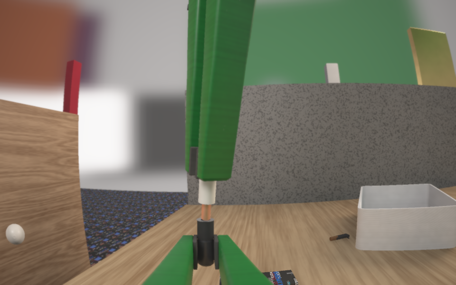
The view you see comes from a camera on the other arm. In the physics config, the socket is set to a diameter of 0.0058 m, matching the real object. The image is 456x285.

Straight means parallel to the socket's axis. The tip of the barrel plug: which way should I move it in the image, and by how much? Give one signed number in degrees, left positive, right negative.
-3.0°

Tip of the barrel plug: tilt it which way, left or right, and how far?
3.0° to the right
